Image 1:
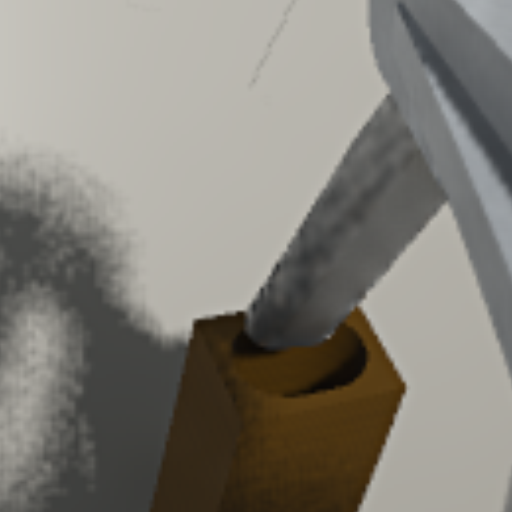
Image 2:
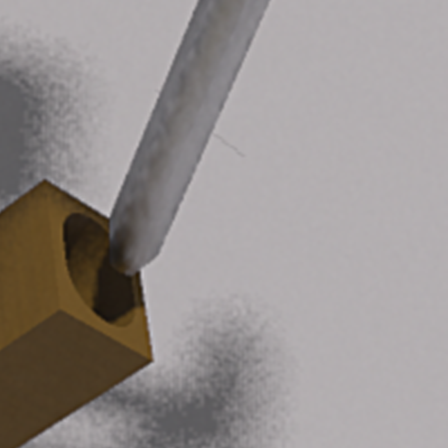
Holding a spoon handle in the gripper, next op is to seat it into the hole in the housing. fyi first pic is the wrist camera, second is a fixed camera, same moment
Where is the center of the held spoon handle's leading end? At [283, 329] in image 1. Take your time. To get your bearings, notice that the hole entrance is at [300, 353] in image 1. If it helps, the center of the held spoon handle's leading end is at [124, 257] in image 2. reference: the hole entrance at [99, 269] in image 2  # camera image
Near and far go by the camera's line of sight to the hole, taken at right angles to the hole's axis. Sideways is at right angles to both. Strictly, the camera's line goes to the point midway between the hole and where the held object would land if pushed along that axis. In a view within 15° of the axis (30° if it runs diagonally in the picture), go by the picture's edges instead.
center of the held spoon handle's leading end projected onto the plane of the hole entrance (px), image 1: [280, 342]
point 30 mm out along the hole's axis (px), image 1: [353, 163]
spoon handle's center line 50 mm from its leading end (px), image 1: [388, 188]
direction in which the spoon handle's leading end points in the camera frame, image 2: [-0.27, 0.73, 0.63]
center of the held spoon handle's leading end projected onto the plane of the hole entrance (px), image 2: [110, 266]

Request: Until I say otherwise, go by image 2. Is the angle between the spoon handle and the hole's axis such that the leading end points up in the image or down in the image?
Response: down

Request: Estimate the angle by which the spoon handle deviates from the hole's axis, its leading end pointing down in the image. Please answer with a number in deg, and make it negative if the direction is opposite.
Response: 26

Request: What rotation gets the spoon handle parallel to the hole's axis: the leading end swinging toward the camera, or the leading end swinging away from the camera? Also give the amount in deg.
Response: toward, 13 degrees

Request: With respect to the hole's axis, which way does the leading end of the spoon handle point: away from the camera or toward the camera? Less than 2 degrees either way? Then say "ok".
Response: away

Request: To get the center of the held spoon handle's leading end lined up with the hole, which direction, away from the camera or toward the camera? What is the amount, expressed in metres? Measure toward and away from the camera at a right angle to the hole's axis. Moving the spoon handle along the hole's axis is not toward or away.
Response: toward, 0.003 m

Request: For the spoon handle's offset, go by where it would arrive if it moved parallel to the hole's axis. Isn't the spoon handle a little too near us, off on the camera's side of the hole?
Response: No
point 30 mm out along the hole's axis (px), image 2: [286, 140]

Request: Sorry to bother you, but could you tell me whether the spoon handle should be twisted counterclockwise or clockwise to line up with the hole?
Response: Counterclockwise

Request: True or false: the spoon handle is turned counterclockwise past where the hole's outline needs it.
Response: False
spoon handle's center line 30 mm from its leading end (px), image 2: [206, 62]

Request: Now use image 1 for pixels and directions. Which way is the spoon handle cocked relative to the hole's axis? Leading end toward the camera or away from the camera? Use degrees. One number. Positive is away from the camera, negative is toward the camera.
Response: 28

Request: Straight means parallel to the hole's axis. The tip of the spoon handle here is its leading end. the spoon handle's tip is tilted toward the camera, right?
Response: no
